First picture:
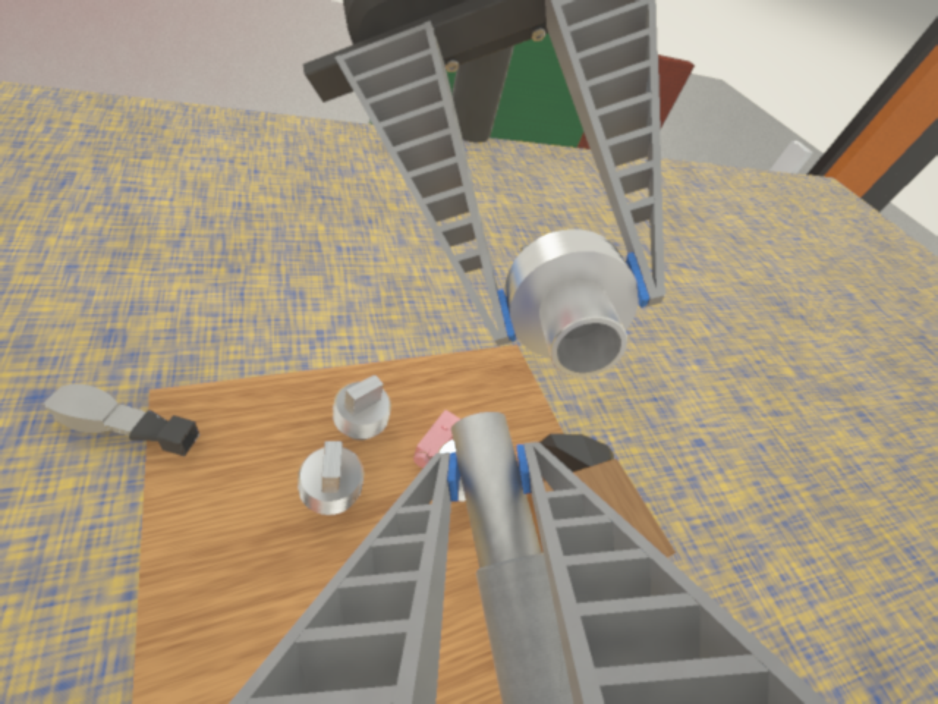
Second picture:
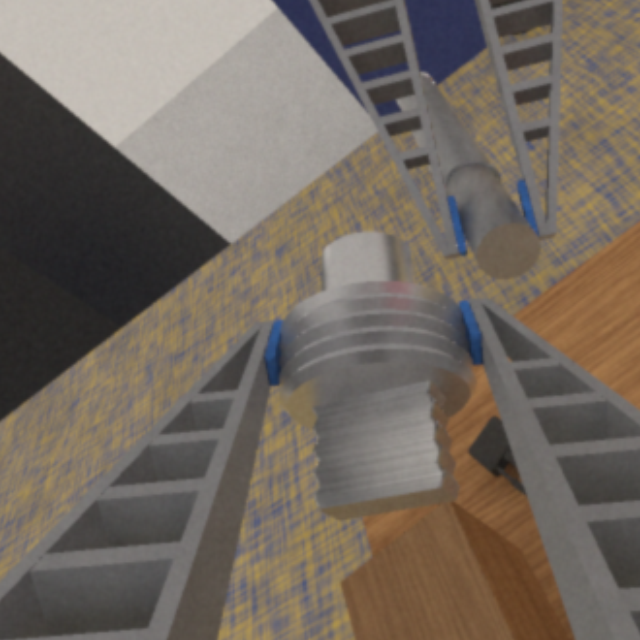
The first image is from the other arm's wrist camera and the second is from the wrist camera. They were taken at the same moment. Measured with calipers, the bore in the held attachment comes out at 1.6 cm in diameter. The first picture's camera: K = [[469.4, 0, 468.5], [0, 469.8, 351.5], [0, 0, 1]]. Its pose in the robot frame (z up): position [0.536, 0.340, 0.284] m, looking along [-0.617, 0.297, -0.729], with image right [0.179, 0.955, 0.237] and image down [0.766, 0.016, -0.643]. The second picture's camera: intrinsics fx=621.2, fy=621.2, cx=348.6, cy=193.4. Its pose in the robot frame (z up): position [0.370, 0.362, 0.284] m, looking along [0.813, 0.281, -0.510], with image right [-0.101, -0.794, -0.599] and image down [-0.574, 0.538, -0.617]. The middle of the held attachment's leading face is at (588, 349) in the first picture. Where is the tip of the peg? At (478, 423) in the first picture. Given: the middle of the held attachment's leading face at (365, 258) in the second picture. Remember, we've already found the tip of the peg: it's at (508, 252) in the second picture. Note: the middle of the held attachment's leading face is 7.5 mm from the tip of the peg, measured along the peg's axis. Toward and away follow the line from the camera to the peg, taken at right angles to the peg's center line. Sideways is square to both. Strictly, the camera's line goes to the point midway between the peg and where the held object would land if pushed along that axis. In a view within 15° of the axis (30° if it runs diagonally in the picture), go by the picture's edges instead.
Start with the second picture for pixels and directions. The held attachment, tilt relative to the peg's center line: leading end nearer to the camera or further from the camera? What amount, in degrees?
nearer, 22°
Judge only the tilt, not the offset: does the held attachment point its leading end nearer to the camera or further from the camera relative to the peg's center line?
nearer
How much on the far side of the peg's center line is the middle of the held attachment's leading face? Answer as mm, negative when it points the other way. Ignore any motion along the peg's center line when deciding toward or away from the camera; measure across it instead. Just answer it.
-16.0
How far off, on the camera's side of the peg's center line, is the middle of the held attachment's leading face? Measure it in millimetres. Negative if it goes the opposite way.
16.0
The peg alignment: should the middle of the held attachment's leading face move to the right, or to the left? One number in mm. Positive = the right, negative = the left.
29.7
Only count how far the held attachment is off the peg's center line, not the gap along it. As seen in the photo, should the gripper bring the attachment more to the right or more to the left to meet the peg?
It should bring it more to the right.
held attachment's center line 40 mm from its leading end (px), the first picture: (558, 268)
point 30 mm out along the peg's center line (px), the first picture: (455, 328)
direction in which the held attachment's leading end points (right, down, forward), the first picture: [0.04, 0.63, -0.77]
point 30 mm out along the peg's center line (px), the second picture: (556, 334)
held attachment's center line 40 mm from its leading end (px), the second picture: (383, 452)
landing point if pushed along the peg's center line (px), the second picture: (362, 241)
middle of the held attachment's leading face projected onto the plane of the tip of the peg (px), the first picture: (599, 375)
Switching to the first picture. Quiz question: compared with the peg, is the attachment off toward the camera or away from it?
Toward it
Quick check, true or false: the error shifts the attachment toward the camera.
True
